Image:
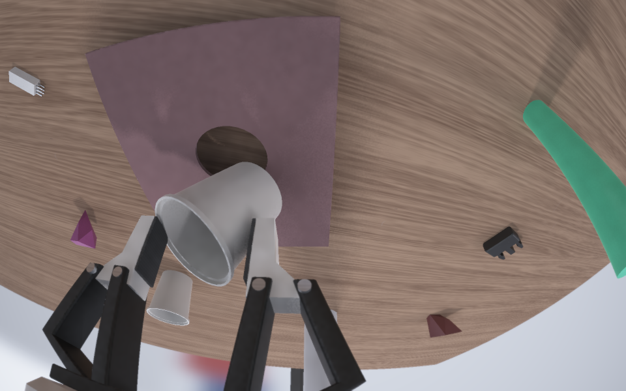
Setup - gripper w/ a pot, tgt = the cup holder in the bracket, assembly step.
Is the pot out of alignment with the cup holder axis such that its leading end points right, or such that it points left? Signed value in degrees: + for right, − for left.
30

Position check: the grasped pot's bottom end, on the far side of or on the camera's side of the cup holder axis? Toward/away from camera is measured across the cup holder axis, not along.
Far side

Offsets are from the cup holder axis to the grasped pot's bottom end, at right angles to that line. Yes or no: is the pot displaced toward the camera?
No

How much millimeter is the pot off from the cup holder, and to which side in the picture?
15.7 mm to the right

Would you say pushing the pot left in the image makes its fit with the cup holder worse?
No

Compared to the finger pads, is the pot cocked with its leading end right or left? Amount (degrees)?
27° right

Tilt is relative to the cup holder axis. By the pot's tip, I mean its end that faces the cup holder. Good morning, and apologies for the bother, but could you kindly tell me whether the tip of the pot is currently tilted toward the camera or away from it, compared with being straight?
Away

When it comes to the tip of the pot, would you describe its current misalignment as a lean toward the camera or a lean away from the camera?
Away
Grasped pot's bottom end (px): [253, 192]
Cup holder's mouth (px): [230, 157]
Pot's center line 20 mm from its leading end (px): [228, 212]
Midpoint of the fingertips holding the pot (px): [206, 228]
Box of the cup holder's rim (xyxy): [195, 126, 267, 184]
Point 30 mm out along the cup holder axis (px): [217, 201]
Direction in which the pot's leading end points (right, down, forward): [0.46, -0.47, 0.75]
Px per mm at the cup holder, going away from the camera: 1.5
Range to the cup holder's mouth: 14.7 cm
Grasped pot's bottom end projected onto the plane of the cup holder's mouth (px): [256, 180]
